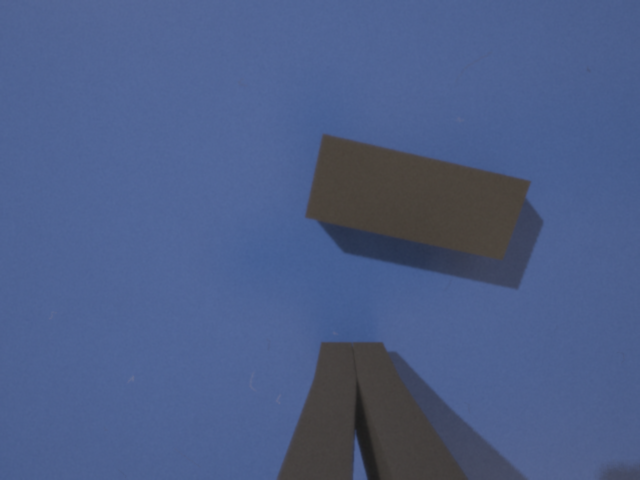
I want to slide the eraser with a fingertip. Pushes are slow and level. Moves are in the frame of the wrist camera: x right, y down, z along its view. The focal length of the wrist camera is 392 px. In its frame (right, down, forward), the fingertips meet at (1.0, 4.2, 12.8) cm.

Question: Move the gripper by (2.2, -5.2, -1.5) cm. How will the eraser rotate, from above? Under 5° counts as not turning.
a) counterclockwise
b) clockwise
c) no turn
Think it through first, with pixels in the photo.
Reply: The push goes from (351, 367) to (430, 202).
In the photo, it goes mostly up.
The center of mass is at (411, 195).
The push's line passes right of the center of mass.
Pushing up, right of the center of mass, turns it counterclockwise.
Answer: a
